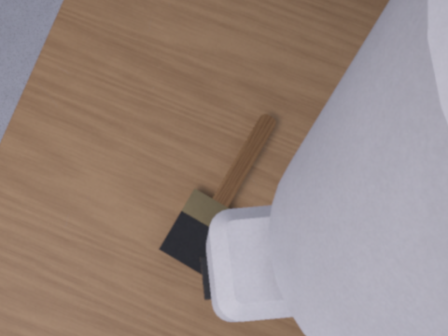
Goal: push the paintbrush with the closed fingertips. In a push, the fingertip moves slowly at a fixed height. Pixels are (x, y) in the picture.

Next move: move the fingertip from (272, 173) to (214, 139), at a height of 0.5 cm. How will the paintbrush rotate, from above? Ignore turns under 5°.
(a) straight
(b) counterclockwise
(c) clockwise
b
